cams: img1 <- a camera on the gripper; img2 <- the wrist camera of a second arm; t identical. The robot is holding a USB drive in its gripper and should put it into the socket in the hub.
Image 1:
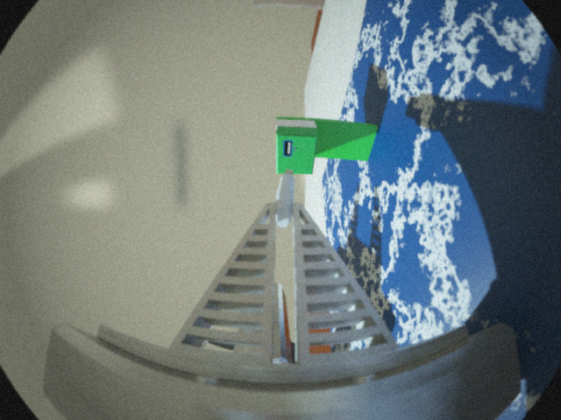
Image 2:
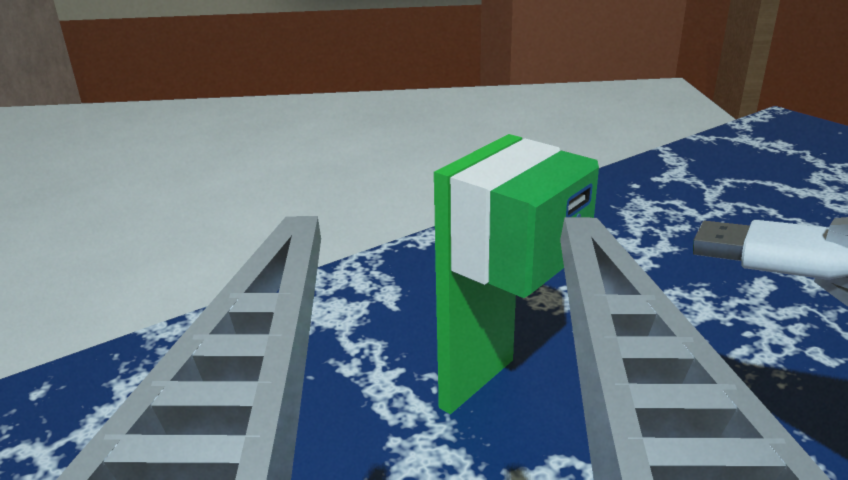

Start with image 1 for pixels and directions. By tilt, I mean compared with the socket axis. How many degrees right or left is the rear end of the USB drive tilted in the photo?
6° left.
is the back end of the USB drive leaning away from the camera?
no
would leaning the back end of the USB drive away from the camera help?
yes
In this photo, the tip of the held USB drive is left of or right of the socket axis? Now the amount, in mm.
0.0 mm
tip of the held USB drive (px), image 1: (289, 178)
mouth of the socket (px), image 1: (287, 148)
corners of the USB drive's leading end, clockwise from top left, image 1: (285, 169), (293, 169), (292, 187), (285, 186)
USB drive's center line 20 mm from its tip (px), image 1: (286, 196)
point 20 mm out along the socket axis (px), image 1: (288, 163)
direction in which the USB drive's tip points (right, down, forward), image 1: [0.11, -0.60, 0.79]
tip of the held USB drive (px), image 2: (697, 237)
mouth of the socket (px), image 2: (579, 201)
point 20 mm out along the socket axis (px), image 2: (643, 220)
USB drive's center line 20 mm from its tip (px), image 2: (782, 247)
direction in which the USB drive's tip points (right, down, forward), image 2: [-0.86, -0.13, 0.50]
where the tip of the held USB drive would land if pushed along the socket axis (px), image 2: (579, 200)
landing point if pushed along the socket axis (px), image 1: (287, 148)
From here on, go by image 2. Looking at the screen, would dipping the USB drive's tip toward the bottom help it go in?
No
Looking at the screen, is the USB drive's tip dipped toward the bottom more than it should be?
Yes
